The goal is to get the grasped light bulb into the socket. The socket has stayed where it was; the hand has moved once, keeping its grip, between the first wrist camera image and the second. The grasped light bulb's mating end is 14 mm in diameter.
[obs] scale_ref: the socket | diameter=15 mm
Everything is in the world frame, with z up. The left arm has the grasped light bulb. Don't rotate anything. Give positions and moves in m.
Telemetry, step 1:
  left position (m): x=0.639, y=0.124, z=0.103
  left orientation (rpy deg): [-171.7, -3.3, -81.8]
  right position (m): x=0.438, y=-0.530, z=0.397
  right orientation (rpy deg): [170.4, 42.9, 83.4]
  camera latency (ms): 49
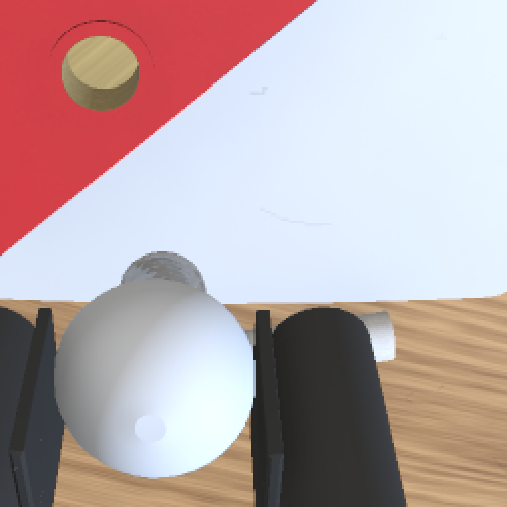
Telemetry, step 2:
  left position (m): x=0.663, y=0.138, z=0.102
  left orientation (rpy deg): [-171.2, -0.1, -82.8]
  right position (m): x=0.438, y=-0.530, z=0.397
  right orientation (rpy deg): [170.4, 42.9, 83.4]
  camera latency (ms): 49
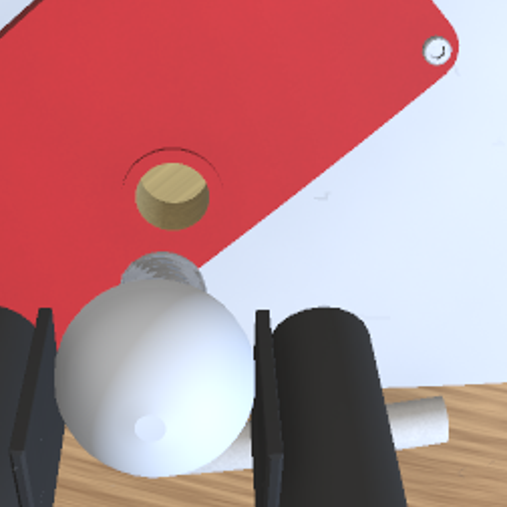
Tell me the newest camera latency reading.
49 ms
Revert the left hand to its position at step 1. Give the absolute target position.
x=0.639, y=0.124, z=0.103
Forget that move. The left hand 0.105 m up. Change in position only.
x=0.000, y=0.000, z=0.105
